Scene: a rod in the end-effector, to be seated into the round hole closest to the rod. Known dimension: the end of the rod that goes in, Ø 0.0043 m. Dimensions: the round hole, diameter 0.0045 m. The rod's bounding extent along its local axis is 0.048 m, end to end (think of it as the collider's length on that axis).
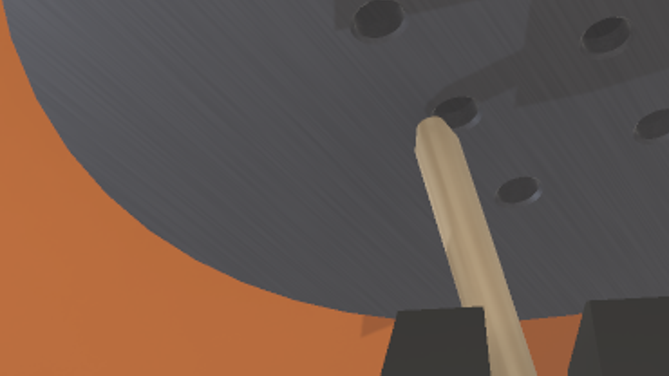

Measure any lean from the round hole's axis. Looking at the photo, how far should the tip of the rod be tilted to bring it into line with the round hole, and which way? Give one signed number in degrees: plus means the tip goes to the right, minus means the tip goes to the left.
2°

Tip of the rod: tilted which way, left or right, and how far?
2° to the left

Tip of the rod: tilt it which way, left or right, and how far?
2° to the right

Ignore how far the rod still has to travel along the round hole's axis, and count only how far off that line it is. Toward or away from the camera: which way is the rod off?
Toward the camera

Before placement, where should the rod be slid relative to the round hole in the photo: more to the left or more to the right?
It should be slid more to the right.

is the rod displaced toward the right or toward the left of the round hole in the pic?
toward the left

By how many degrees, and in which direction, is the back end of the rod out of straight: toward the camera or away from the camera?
4°, away from the camera
